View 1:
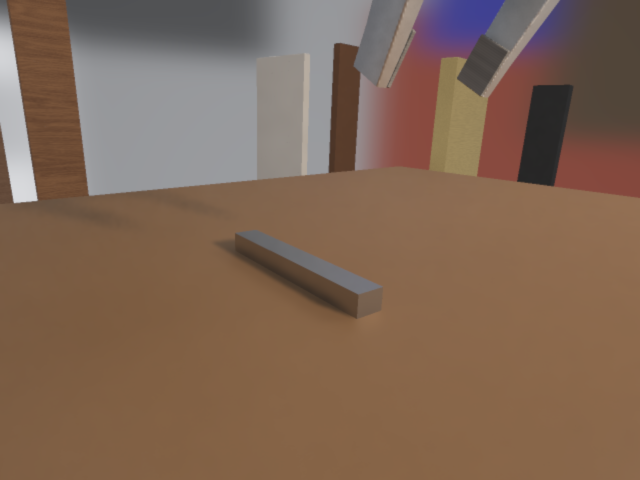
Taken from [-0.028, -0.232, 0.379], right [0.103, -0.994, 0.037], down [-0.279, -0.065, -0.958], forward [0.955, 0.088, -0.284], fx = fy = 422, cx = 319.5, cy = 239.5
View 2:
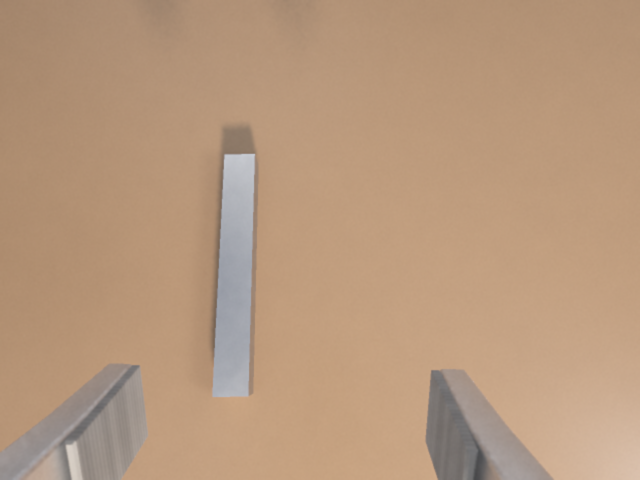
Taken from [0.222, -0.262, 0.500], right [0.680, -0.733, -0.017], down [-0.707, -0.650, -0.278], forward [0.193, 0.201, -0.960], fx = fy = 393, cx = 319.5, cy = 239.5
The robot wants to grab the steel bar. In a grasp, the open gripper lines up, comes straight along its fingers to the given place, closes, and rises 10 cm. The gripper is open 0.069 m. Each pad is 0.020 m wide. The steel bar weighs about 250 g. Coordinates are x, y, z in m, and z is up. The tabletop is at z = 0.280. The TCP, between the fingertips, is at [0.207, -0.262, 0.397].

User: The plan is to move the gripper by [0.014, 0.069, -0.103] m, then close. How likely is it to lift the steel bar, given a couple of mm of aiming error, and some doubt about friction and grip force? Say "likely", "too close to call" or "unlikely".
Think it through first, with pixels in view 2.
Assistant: Open fingertips: [167, 264] and [295, 266]
Their height above the table: 0.014 m
Way in: clear.
The fingers overlap it by 0.005 m from their tips.
Width at the pads: 0.017 m
Once gripped, the pads press on it head-on.
Weight: about 250 g
Center of mass: [238, 267]
The pads can hold that.
Answer: likely

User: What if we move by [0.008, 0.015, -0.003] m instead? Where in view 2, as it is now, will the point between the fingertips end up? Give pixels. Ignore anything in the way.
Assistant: [267, 334]

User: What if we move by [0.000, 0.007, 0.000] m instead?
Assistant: [265, 382]

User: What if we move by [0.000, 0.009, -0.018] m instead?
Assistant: [270, 374]

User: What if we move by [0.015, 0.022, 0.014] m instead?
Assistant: [255, 285]

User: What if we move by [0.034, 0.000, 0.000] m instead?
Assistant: [376, 299]

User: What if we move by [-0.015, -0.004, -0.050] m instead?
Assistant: [278, 427]

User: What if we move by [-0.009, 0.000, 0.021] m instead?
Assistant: [242, 452]

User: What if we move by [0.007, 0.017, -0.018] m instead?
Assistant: [265, 336]
